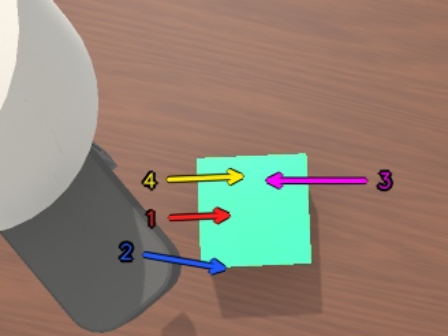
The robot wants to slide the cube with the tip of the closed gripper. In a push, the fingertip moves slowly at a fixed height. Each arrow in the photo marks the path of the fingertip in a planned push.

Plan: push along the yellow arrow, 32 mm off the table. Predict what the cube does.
It slides, and turns clockwise by about 30° (seen from above).

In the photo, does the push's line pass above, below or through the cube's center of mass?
Above it

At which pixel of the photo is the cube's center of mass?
(254, 213)

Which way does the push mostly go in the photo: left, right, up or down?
right

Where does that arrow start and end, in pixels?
From (168, 179) to (240, 176)
